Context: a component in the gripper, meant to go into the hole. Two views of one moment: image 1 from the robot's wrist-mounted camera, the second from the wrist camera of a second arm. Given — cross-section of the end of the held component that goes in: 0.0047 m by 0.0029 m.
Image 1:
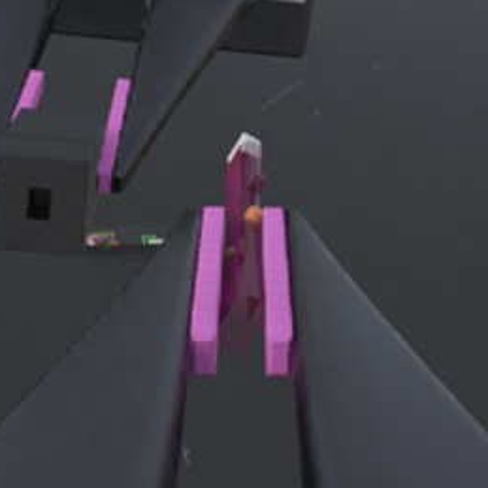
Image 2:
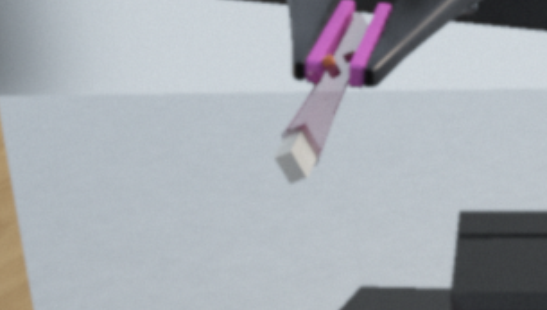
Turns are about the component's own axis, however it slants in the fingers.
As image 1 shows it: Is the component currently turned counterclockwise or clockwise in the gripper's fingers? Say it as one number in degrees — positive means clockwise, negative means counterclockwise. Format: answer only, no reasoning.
30

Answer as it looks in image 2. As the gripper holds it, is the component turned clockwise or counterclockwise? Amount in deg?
counterclockwise, 30°

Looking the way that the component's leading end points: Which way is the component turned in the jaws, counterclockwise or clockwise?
clockwise

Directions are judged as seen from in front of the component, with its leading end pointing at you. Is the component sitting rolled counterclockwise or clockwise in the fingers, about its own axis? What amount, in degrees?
counterclockwise, 30°
